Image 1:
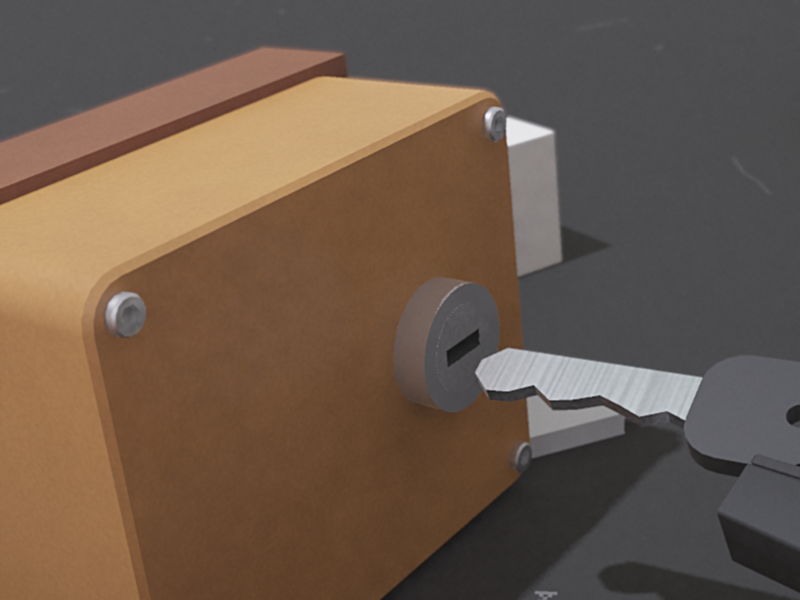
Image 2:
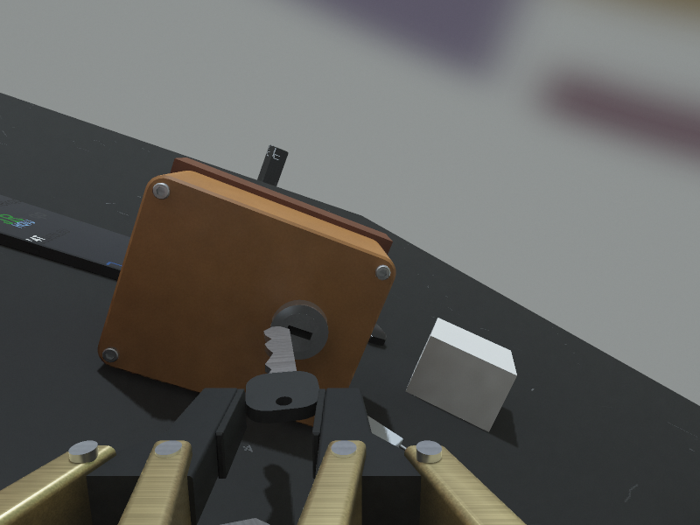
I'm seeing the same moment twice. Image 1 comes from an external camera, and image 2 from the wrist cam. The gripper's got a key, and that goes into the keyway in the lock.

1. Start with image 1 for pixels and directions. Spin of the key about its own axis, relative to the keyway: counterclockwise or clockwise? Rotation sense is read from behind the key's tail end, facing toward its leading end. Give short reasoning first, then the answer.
Across its leading end, its midline runs from (477, 377) to (484, 365)
Matched to the keyway, that would run from (476, 375) to (484, 367)
So it's rolled about 22° counterclockwise
Final answer: counterclockwise

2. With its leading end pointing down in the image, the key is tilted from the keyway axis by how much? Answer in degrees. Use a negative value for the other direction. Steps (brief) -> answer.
Leading end at (480, 371)
30 mm back along its center line: (675, 403)
If it were straight, that would be at (665, 414)
The difference has a component of 13.2 px up in the image
At about 7.38 px/mm, that's 13.2 / 7.38 = 1.8 mm
Its tail end leans asin(1.8 / 30) = 3° that way, so its leading end points down in the image
Final answer: 3

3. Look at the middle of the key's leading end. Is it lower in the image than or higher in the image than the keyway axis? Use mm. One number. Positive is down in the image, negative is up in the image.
2.9

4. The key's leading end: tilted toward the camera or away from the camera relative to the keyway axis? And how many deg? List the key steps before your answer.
Leading end at (480, 371)
30 mm back along its center line: (675, 403)
If it were straight, that would be at (665, 414)
The difference has a component of 8.1 px away from the camera
At about 3.03 px/mm, that's 8.1 / 3.03 = 2.7 mm
Its tail end leans asin(2.7 / 30) = 5° that way, so its leading end points toward the camera
Final answer: toward, 5°

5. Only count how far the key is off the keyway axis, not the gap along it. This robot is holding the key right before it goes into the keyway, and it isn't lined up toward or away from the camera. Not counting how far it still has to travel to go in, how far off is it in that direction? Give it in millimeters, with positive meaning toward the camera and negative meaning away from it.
+8.4 mm

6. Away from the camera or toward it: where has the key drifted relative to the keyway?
Toward it
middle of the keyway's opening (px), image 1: (463, 347)
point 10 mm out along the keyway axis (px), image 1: (517, 359)
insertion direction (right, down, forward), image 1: [-0.79, -0.16, 0.58]
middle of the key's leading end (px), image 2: (276, 329)
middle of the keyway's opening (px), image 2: (299, 332)
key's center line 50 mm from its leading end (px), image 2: (284, 413)
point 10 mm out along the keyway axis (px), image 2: (298, 343)
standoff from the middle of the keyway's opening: 9.3 mm
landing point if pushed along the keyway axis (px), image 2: (277, 320)
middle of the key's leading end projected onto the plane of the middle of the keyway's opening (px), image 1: (429, 359)

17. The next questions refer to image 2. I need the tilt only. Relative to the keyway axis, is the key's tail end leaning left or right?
right

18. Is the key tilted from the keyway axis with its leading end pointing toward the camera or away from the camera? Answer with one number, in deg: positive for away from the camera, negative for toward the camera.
-1

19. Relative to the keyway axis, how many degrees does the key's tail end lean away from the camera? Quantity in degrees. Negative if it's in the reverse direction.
1

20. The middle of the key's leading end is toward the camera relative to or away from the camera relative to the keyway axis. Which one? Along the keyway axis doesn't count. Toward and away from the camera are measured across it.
toward
